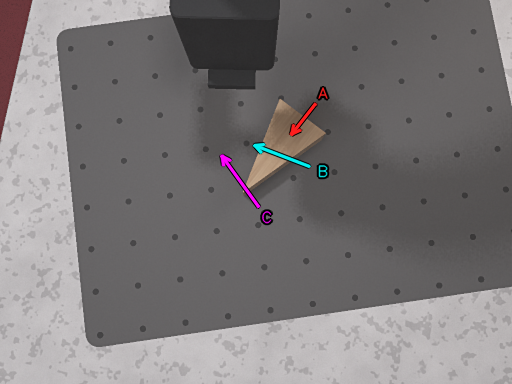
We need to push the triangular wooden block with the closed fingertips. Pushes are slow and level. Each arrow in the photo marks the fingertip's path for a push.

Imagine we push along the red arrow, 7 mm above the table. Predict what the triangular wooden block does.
It slides along with almost no turn.
